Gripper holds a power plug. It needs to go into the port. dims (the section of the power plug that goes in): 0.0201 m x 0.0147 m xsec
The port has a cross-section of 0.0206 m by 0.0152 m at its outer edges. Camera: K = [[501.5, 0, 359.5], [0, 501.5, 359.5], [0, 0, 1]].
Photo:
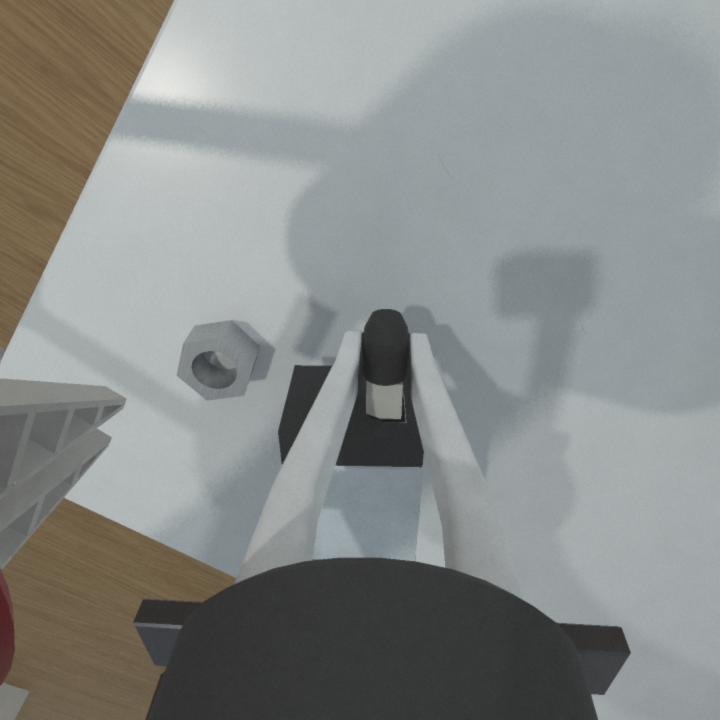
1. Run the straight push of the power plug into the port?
No. Tilt the power plug's tail end 2° toward the viewer, pivoting on its leading end. Shift the power plug 1 mm to the right and 1 mm away from the viewer. Then slide it straight in.
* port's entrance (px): (386, 407)
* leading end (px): (383, 405)
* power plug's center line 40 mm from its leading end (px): (386, 321)
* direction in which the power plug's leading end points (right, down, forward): [0.00, 0.87, 0.50]
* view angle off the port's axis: 53°
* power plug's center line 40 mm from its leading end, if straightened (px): (386, 323)
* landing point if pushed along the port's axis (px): (383, 407)
